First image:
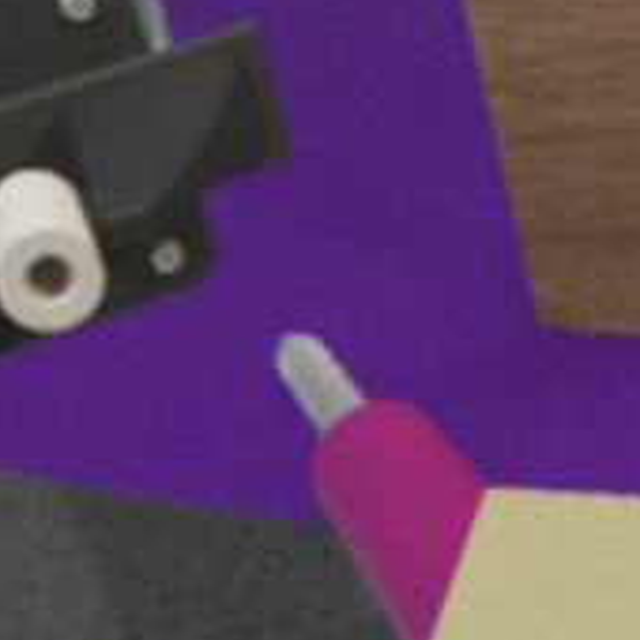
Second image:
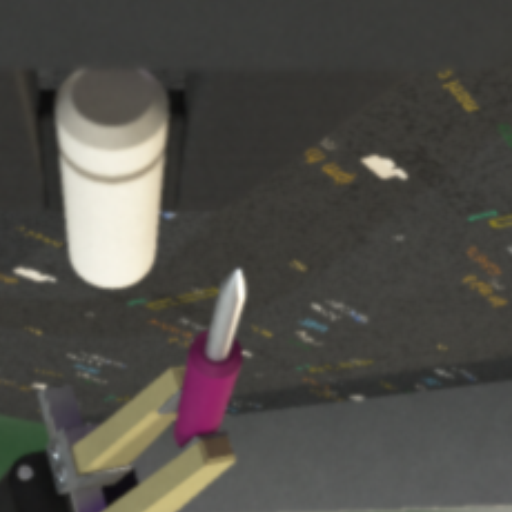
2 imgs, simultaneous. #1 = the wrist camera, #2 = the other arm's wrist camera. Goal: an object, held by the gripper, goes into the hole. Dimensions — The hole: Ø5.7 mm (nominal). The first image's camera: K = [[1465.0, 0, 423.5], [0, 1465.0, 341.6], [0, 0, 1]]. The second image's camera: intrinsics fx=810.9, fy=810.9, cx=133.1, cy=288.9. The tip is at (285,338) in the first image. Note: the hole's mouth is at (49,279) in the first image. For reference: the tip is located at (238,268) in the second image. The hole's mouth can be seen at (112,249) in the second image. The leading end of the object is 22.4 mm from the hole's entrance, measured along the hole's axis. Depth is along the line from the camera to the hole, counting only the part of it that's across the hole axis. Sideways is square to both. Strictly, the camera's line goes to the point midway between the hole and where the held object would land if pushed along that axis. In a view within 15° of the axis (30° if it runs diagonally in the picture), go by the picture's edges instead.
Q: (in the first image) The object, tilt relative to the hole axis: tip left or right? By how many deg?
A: 0°
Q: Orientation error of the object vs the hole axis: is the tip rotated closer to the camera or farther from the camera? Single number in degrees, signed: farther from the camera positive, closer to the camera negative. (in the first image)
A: 1
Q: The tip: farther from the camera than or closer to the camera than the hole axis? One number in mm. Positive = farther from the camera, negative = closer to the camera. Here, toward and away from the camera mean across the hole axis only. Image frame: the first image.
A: 10.7
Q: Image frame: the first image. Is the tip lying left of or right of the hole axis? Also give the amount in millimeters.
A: right, 21.6 mm
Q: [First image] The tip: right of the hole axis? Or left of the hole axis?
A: right
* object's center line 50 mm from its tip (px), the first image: (417,519)
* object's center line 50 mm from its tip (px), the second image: (210,374)
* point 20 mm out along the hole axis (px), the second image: (112,308)
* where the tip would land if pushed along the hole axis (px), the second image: (259,199)
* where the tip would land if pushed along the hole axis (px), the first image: (248,283)
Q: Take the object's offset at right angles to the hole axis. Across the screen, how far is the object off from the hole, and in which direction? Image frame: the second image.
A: 20.6 mm to the right
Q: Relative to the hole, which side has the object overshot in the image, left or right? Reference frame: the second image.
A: Right
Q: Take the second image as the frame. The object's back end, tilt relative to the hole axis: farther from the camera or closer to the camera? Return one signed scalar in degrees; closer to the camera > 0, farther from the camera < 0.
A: 1
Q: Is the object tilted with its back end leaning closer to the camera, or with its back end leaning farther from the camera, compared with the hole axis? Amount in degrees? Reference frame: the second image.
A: closer, 1°
